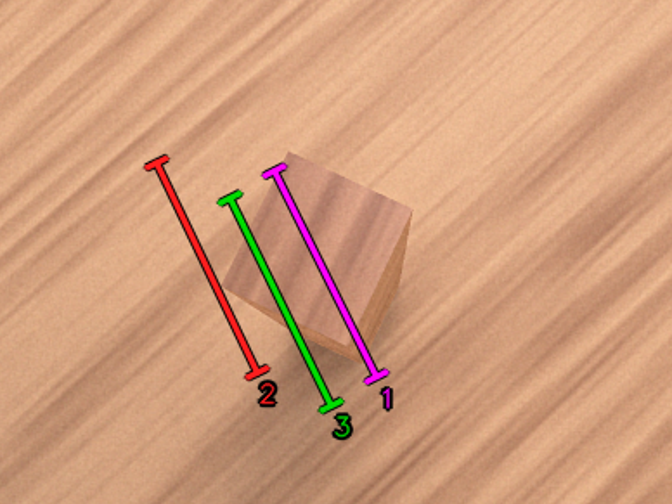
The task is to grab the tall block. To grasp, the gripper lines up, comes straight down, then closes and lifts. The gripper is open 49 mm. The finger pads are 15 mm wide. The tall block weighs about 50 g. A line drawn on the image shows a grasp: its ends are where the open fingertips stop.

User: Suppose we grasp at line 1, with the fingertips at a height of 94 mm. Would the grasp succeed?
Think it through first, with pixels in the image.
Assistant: Open fingertips: (274, 170) and (376, 376)
Way in: clear.
The fingers overlap it by 31 mm from their tips.
Width at the pads: 35 mm
Once gripped, the pads press on it head-on.
Weight: about 50 g
Center of mass: (334, 286), 1 mm horizontally from the middle of where it's gripped
The pads can hold that.
Answer: Yes
